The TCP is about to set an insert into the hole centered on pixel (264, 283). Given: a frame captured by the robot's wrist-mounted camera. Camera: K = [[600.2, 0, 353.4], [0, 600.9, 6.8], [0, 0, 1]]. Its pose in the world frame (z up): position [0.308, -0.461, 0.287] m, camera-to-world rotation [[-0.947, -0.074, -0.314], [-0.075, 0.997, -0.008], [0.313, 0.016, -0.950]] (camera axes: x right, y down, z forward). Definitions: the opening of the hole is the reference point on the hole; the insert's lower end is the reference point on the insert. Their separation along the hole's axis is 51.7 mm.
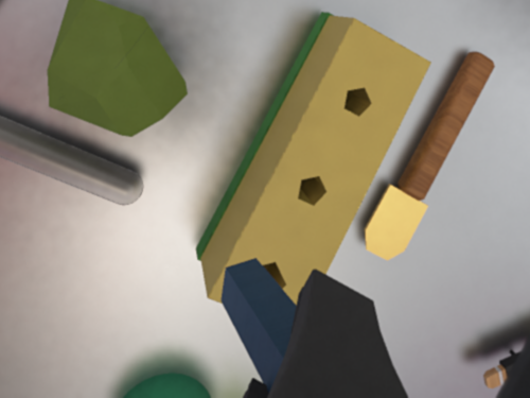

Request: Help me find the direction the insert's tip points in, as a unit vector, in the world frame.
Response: [0.06, 0.14, -0.99]
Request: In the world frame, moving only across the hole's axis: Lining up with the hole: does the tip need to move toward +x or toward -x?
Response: -x
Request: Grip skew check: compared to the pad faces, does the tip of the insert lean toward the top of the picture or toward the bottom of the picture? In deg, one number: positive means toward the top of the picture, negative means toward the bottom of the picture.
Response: -16
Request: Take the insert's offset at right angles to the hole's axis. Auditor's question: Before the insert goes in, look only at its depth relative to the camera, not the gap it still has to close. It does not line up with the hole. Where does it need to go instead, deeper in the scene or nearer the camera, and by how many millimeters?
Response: Deeper in the scene, 29.0 mm
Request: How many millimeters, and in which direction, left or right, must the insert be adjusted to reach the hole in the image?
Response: 6.2 mm, right
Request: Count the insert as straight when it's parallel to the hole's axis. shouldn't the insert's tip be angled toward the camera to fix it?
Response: yes
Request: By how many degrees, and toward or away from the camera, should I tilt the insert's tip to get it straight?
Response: 6 degrees, toward the camera.
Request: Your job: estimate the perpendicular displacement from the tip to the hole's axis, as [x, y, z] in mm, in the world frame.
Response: [-16.9, 24.4, 0.0]
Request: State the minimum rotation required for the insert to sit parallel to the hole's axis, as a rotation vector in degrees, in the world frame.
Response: [-8, 3, 0]
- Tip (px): (244, 284)
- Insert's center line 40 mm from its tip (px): (278, 333)
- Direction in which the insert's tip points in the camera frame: [-0.38, 0.12, 0.92]
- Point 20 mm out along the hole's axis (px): (273, 308)
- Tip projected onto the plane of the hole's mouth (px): (225, 223)
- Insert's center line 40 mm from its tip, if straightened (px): (267, 358)
